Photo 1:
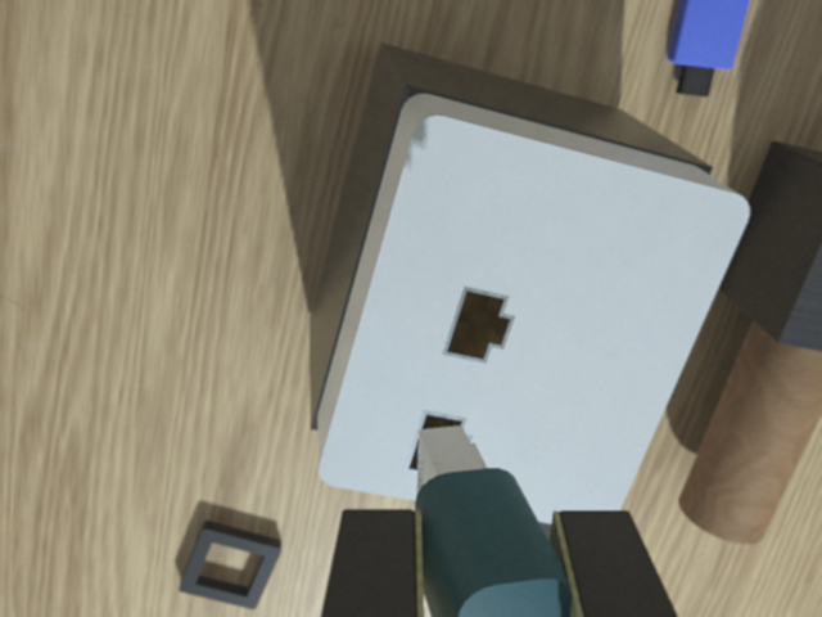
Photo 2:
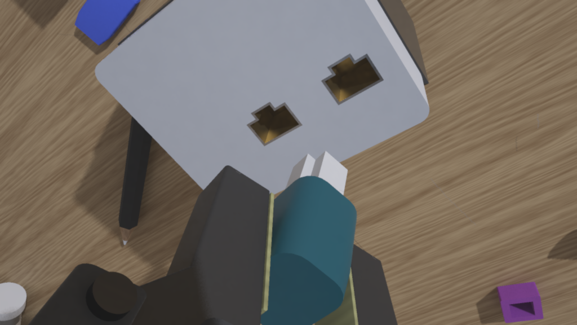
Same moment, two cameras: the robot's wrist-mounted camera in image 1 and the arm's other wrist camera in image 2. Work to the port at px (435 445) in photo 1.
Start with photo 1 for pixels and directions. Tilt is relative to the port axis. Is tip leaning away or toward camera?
toward

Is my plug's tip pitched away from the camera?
No.

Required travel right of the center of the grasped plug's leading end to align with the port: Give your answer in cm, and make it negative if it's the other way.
0.00

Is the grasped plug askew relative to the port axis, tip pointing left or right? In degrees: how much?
left, 6°

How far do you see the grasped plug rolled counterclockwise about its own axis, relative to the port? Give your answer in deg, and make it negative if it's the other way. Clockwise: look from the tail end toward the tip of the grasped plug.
15

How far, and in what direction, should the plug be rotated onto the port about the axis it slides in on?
15 degrees clockwise

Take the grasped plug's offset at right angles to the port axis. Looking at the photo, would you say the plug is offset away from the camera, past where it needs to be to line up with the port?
No

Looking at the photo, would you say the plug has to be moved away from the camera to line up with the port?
Yes
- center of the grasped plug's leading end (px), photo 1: [438, 459]
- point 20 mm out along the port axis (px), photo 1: [451, 512]
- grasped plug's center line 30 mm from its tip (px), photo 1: [497, 599]
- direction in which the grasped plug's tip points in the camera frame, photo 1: [-0.21, -0.42, 0.88]
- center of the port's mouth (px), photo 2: [352, 80]
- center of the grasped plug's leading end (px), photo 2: [319, 175]
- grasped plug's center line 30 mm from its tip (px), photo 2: [293, 268]
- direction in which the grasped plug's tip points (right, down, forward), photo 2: [0.20, -0.50, 0.84]
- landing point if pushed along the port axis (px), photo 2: [326, 120]
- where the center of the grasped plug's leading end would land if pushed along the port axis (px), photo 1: [420, 382]
